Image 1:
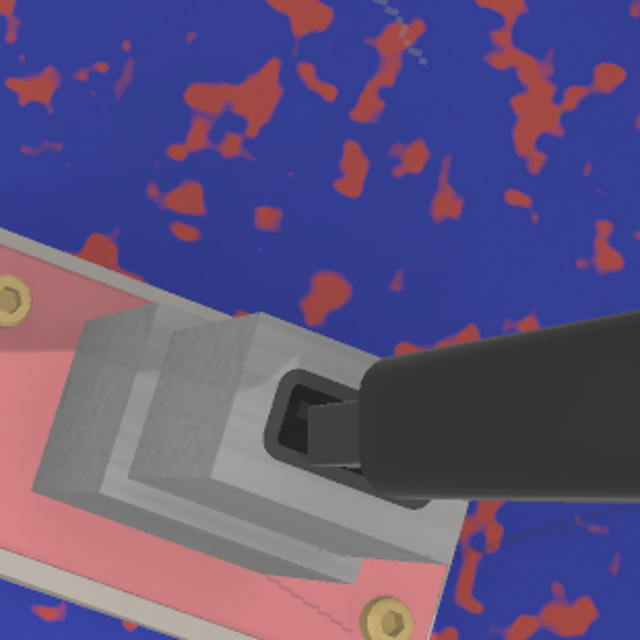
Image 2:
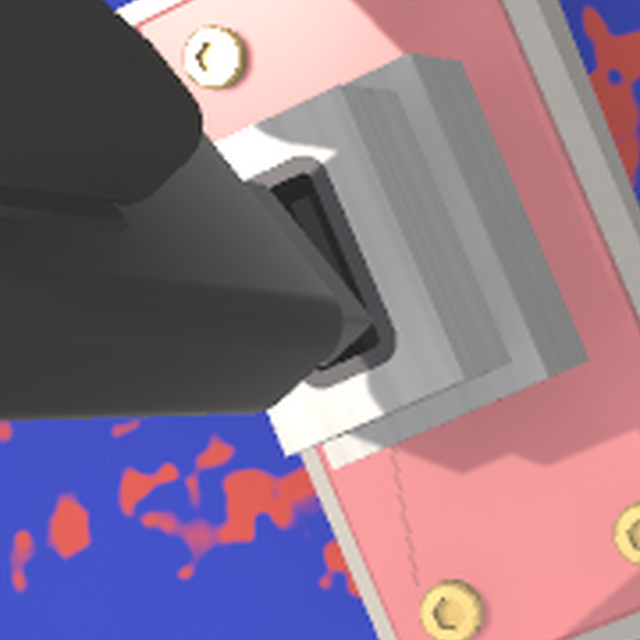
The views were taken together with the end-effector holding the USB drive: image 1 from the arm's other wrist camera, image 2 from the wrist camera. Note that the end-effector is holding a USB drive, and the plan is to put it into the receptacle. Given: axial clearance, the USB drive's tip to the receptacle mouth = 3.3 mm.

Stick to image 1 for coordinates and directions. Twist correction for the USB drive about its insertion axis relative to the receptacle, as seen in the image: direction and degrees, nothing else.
clockwise 18°
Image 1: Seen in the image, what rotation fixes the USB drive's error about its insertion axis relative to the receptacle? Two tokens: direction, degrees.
clockwise 18
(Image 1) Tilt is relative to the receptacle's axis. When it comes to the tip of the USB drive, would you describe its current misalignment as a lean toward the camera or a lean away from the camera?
Away
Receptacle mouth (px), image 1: (356, 439)
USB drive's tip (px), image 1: (385, 438)
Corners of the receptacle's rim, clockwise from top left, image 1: (294, 381), (435, 435), (417, 496), (275, 443)
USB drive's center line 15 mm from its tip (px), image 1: (519, 427)
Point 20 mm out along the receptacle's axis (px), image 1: (566, 429)
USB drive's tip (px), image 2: (295, 274)
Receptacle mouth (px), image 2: (312, 272)
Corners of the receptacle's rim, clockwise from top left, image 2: (242, 200), (307, 169), (382, 344), (316, 374)
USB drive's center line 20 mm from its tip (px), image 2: (156, 258)
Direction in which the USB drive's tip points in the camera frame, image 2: [0.31, 0.01, 0.95]
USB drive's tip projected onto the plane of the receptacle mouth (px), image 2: (312, 272)
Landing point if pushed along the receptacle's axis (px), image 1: (356, 439)
